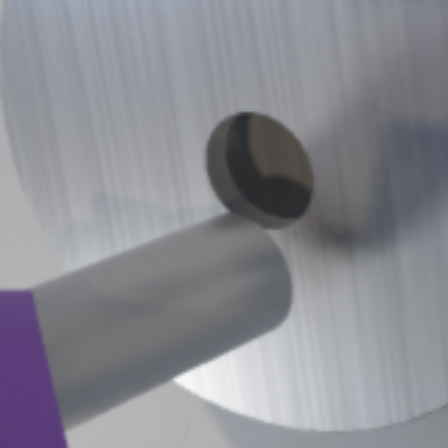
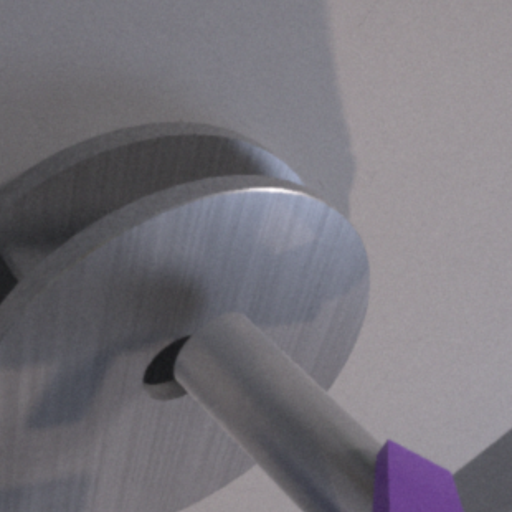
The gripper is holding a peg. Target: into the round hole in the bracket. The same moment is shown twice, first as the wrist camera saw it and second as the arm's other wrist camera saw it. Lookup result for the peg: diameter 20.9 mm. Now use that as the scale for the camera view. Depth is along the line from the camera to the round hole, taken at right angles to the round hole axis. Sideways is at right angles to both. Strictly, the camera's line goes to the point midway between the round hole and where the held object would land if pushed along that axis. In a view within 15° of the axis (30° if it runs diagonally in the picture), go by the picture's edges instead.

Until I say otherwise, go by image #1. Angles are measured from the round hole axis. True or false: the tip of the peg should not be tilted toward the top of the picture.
False

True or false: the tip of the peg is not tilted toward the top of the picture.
True

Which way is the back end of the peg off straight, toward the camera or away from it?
Away from the camera, by 6°.
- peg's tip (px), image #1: (241, 273)
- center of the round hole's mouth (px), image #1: (257, 171)
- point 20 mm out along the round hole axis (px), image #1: (186, 208)
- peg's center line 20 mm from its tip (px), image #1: (154, 311)
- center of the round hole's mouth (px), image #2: (183, 367)
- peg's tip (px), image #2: (212, 349)
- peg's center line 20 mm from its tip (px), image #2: (270, 406)
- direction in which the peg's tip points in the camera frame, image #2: [-0.70, -0.61, 0.36]
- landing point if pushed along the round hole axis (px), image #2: (190, 322)
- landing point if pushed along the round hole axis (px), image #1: (275, 252)
